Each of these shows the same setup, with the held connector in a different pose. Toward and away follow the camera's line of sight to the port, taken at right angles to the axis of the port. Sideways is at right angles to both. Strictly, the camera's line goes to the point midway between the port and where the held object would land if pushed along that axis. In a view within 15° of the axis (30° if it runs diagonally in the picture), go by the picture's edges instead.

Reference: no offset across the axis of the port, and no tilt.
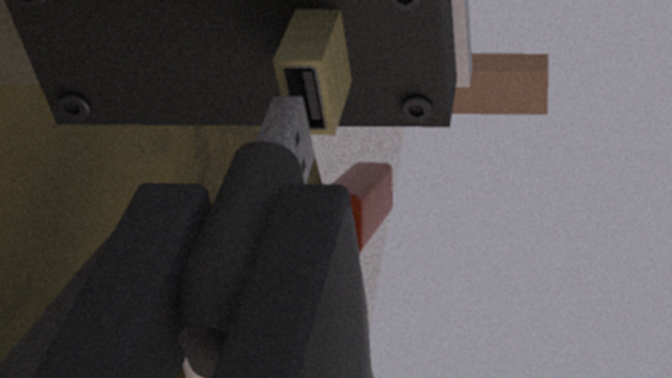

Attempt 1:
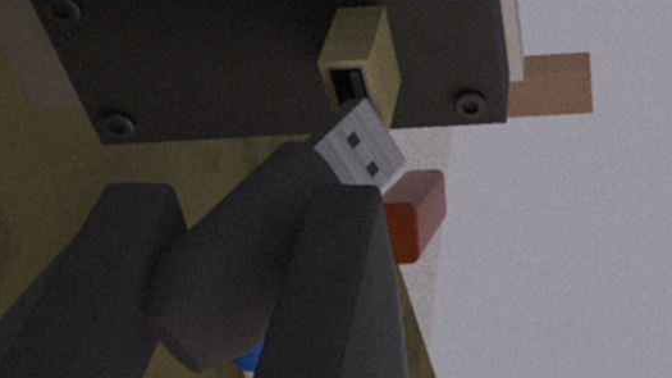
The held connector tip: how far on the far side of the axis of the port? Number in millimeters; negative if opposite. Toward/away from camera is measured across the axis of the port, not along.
1.6
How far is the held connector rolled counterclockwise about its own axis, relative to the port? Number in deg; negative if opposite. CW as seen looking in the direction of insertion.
23
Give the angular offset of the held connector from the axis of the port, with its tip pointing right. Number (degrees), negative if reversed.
25
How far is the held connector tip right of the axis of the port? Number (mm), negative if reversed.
4.5
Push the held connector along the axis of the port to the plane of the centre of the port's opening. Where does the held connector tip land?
[381, 116]

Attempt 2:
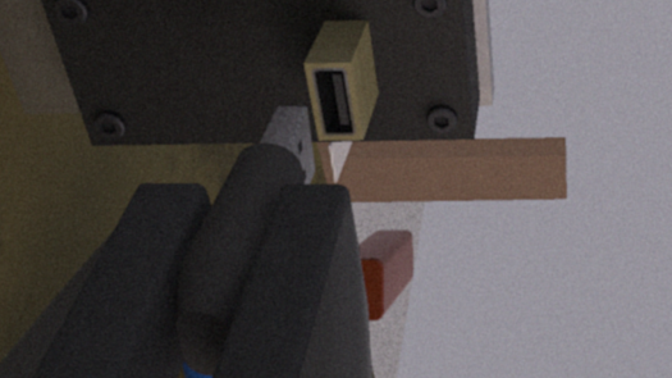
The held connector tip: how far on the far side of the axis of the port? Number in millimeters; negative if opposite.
1.6
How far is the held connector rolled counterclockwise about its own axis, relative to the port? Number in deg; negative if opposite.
-3
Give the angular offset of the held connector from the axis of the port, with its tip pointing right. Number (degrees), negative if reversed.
0
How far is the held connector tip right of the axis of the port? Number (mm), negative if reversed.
-3.1
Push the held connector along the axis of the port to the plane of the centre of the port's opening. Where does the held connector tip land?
[312, 103]

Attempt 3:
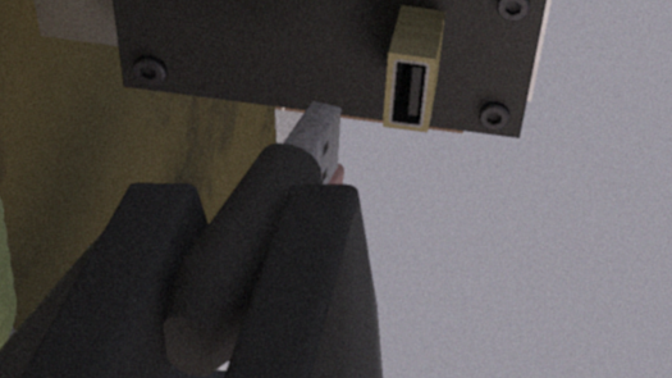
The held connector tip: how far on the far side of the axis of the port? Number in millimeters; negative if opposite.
4.1
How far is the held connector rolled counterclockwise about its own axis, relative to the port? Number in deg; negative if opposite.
0
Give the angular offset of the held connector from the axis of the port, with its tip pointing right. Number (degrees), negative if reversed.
10
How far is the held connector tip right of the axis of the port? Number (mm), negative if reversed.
-10.6
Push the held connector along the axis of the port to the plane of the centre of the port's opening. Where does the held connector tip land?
[338, 96]
